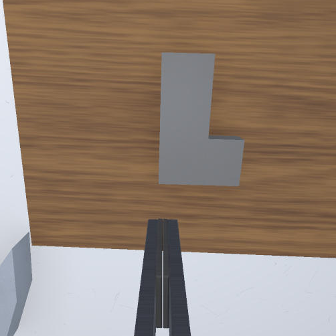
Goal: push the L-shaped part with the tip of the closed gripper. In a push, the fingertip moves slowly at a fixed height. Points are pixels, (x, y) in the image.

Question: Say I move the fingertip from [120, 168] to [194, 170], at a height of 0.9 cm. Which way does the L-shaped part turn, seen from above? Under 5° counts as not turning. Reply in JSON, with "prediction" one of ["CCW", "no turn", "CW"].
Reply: {"prediction": "CCW"}
